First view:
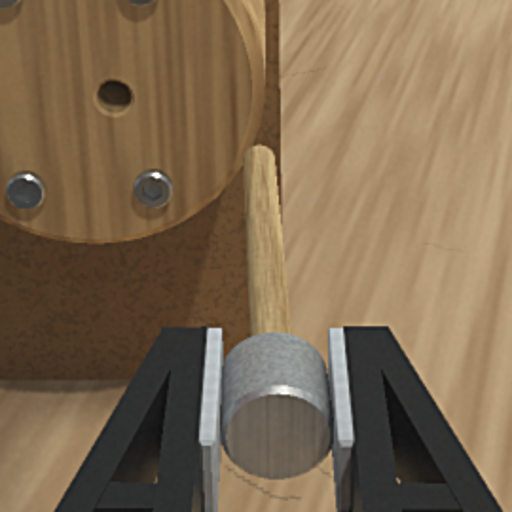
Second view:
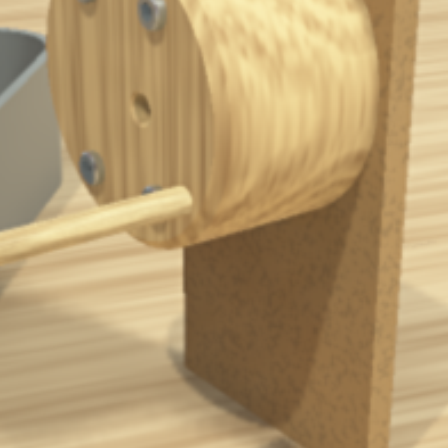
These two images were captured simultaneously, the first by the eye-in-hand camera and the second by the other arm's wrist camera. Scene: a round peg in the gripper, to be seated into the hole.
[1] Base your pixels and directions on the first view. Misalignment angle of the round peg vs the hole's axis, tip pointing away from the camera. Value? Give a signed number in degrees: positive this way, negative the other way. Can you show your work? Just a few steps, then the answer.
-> If it were straight, the round peg would be seen about 25° from end-on
It's seen about 24° from end-on
Its back end leans 25 - 24 = 1° toward the camera, so its tip points away from the camera
Final answer: 1
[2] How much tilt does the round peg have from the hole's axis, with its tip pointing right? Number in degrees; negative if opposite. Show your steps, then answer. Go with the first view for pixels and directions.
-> Tip at [258, 158]
50 mm back along its center line: [273, 370]
If it were straight, that would be at [255, 379]
The difference has a component of 15.6 px right
At about 10.26 px/mm, that's 15.6 / 10.26 = 1.5 mm
Its back end leans asin(1.5 / 50) = 2° that way, so its tip points left
Final answer: -2
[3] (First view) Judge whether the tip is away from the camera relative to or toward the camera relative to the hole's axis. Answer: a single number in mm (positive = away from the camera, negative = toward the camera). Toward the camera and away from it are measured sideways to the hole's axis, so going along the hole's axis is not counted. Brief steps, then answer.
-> The first view: tip at [258, 158], hole at [113, 98]
The second view: tip at [184, 200], hole at [140, 109]
Let g be the gap along the axis, d the offset away from the first view's camera, and s the offset to the right in the first view
s ≈ 20.7 mm
In the first view it looks 2.3 mm out along the axis: 0.4 g + 0.91 d - 0.14 s = 2.3
In the second view it looks -3.2 mm out along the axis: 0.86 g + 0.28 d - 0.43 s = -3.2
Solving: g = 5.6 mm, d = 3.3 mm
Final answer: 3.3
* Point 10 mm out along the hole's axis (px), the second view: [83, 122]
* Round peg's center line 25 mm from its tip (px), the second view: [34, 240]
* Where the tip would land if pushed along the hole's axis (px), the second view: [217, 191]
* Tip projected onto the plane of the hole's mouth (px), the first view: [259, 141]
